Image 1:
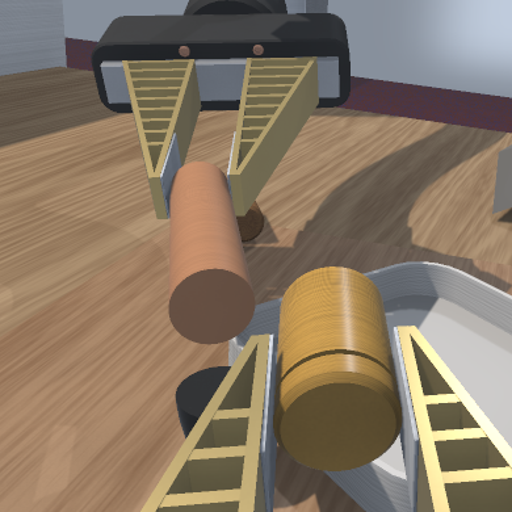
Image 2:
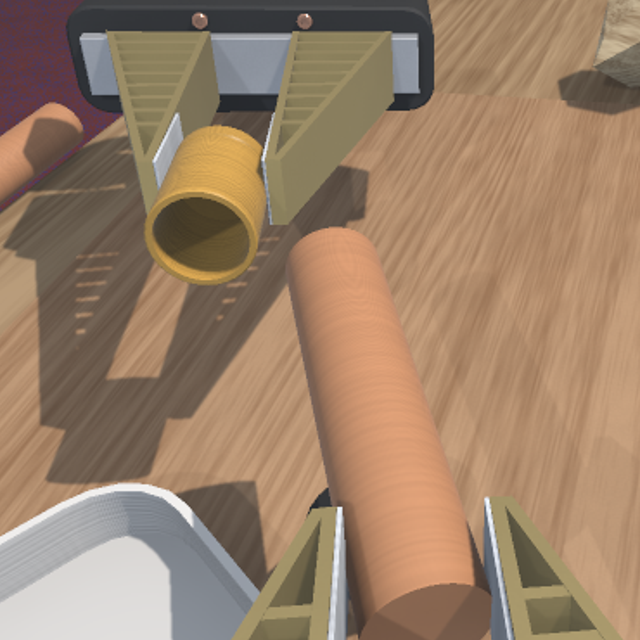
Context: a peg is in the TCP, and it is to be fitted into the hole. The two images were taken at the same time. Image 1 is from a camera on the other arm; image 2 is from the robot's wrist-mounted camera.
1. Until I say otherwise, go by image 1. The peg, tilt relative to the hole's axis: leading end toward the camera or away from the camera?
Toward

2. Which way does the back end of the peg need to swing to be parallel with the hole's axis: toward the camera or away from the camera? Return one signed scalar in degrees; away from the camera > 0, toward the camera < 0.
-7

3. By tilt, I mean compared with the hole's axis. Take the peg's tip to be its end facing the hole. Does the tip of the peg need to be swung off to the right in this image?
No.

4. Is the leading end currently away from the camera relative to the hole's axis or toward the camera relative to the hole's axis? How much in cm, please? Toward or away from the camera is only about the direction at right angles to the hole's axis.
0.71 cm away

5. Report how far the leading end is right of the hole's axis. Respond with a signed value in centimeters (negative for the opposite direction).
-2.92

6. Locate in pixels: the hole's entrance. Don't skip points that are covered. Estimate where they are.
[332, 310]

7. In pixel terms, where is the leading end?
[212, 307]

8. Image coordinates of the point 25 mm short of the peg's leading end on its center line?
[208, 266]

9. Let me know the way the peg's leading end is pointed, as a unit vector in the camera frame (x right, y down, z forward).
[0.28, 0.32, -0.90]

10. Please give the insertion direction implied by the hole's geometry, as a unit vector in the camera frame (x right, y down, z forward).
[0.11, 0.42, -0.90]

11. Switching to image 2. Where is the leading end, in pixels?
[332, 266]

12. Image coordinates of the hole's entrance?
[201, 239]

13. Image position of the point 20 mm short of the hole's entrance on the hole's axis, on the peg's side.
[186, 284]

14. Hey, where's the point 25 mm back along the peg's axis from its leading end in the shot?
[351, 334]

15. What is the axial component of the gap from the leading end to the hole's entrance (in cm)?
0.90

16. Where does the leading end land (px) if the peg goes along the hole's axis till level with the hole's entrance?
[334, 247]

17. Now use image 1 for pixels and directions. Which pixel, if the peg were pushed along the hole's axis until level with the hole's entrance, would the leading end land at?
[208, 328]
